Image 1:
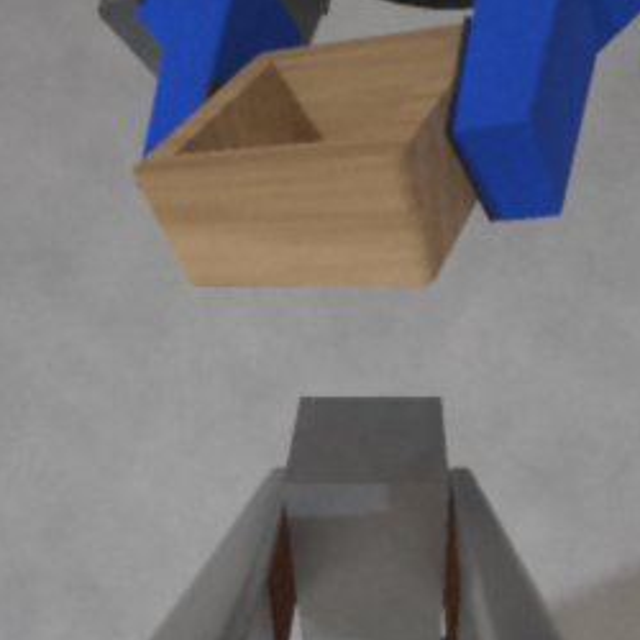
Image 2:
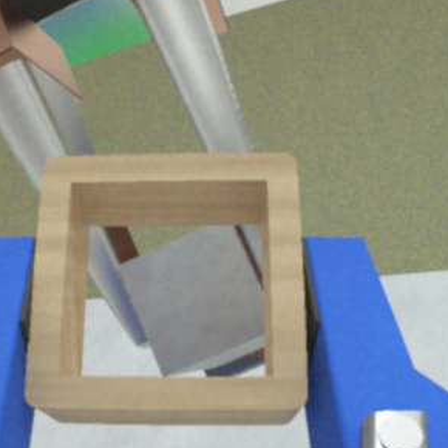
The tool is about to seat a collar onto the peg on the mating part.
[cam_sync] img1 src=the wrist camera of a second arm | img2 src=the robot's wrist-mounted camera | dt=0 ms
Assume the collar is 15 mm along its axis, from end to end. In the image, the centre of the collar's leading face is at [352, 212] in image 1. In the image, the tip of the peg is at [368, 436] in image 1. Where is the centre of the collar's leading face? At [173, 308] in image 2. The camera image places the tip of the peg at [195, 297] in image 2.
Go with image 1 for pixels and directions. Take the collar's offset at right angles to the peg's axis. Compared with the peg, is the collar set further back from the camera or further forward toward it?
Further back

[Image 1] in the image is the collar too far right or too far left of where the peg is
too far left

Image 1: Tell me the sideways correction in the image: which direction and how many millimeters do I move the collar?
Right, 1 mm

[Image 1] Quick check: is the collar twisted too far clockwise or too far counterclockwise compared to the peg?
clockwise

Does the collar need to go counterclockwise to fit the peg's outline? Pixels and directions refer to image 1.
Yes

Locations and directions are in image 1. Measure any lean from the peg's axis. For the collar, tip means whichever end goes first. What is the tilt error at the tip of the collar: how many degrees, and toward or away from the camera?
9° away from the camera

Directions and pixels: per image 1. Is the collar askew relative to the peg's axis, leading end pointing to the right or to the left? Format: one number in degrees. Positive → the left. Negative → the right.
-14

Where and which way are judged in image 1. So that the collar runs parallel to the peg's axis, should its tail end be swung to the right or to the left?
Right

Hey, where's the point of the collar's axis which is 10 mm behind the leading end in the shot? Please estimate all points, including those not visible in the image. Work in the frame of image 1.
[329, 134]

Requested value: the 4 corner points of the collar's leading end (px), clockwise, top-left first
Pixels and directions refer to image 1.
[296, 157], [510, 141], [432, 288], [184, 287]

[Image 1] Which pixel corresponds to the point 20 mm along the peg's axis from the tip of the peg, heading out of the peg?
[365, 311]

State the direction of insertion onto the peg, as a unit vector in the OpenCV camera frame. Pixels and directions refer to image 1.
[0.00, 0.79, 0.61]

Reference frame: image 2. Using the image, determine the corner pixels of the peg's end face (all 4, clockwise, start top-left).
[117, 265], [227, 216], [276, 329], [162, 377]

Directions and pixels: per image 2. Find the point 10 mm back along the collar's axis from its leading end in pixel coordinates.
[169, 286]

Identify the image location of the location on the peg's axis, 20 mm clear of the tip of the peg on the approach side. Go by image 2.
[170, 288]

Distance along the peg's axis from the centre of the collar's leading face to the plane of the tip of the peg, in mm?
32 mm

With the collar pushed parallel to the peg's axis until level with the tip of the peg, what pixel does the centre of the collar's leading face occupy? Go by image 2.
[211, 316]

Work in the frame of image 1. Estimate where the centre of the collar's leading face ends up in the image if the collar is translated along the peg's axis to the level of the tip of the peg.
[360, 419]

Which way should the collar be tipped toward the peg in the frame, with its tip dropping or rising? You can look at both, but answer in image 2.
rising

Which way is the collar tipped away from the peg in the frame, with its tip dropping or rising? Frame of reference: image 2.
dropping
